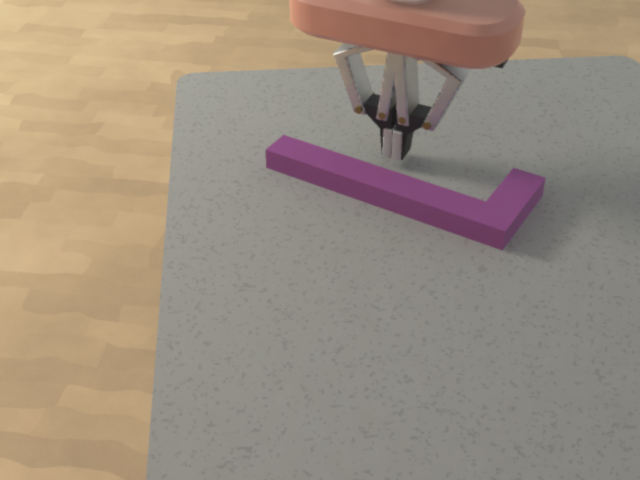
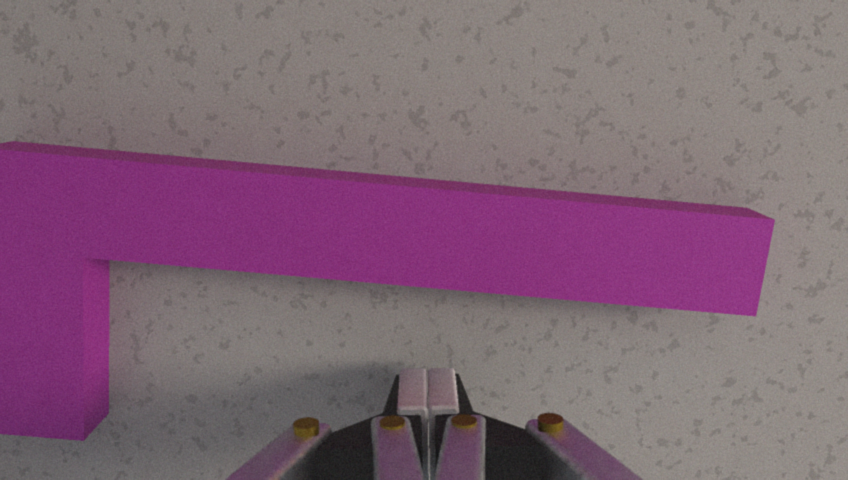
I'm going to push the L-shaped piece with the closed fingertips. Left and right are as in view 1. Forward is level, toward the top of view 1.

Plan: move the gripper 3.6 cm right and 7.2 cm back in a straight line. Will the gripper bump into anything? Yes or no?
Yes
